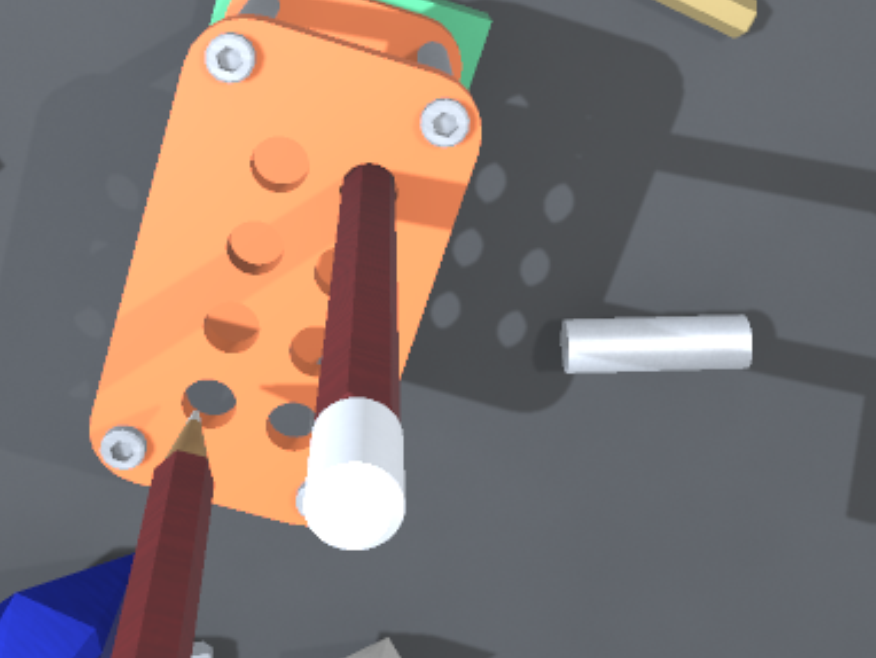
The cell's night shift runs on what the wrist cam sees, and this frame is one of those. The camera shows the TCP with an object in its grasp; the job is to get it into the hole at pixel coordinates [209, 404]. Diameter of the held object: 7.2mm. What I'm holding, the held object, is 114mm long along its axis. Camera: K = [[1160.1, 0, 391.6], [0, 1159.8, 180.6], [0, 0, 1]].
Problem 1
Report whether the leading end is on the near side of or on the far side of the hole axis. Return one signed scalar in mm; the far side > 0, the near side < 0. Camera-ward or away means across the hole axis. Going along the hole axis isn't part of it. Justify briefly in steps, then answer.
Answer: Leading end at [196, 412], hole at [209, 404]
Gap along the axis ≈ 10.4 mm
Pushed straight in, it lands at [207, 375]
Its miss has a component of 27.6 px to the near side
Scale that way ≈ 6.51 px/mm
Offset = 27.6 / 6.51 = 4.2 mm
Final answer: -4.2
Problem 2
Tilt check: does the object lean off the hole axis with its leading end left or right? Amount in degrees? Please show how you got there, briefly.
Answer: Leading end at [196, 412]
30 mm back along its center line: [170, 553]
If it were straight, that would be at [150, 554]
The difference has a component of 18.8 px right
At about 9.68 px/mm, that's 18.8 / 9.68 = 1.9 mm
Its rear end leans asin(1.9 / 30) = 4° that way, so its leading end points left
Final answer: left, 4°
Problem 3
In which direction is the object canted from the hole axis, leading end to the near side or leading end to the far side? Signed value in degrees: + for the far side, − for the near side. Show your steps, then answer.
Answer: If it were straight, the object would be seen about 30° from end-on
It's seen about 29° from end-on
Its rear end leans 30 - 29 = 1° to the near side, so its leading end points to the far side
Final answer: 1
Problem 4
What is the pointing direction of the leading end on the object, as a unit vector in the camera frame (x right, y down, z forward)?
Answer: [-0.07, -0.30, 0.95]
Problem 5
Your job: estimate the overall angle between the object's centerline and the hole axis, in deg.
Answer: 4°
